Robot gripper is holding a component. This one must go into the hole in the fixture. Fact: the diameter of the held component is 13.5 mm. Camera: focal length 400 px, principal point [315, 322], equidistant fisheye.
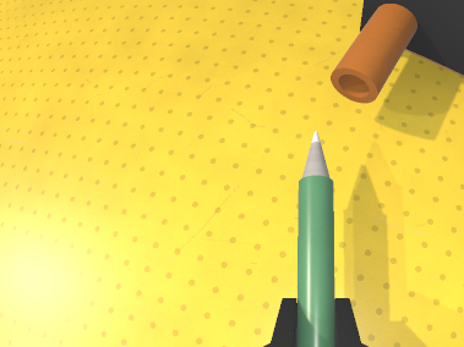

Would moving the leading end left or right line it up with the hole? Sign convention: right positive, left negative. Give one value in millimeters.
3.3
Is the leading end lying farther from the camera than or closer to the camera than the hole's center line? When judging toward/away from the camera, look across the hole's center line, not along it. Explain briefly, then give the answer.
Leading end at [316, 132], hole at [353, 86]
Gap along the axis ≈ 26.0 mm
Pushed straight in, it lands at [342, 89]
Its miss has a component of 7.9 px farther from the camera
Scale that way ≈ 1.33 px/mm
Offset = 7.9 / 1.33 = 5.9 mm
Final answer: farther
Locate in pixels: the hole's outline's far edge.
[348, 93]
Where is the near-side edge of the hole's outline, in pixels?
[359, 77]
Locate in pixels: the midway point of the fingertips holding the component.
[315, 320]
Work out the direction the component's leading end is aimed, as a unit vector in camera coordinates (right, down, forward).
[0.00, -1.00, 0.08]
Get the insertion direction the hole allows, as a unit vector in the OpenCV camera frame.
[0.44, -0.89, 0.07]
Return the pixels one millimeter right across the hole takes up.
2.4
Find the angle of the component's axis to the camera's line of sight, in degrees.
58
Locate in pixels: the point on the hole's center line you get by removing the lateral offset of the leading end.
[326, 130]
